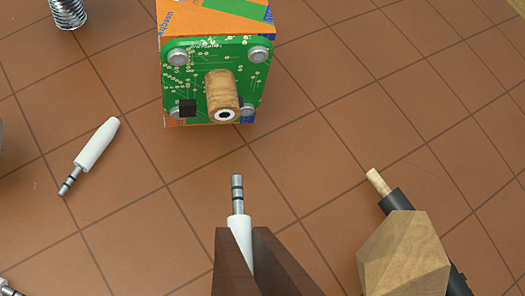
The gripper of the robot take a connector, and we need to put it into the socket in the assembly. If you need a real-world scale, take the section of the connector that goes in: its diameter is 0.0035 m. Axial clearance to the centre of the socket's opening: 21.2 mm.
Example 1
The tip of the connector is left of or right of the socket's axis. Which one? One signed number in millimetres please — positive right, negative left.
1.1

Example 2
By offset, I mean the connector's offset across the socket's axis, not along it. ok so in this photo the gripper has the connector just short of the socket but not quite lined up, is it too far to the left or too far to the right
too far to the right

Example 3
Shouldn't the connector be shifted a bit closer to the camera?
Yes

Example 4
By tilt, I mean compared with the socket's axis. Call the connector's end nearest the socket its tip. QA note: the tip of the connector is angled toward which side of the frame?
Right

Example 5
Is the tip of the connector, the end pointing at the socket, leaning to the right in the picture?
Yes

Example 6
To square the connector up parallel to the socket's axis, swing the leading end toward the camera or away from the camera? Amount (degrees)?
1° toward

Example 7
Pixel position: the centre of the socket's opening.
(224, 114)

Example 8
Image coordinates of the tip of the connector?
(236, 175)

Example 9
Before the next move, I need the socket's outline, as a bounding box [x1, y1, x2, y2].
[218, 111, 230, 118]

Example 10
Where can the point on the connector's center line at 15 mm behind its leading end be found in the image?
(239, 221)

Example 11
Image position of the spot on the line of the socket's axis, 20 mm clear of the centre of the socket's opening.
(231, 170)

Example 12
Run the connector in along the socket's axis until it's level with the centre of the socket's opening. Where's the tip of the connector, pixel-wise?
(228, 116)

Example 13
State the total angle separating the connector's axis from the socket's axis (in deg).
4
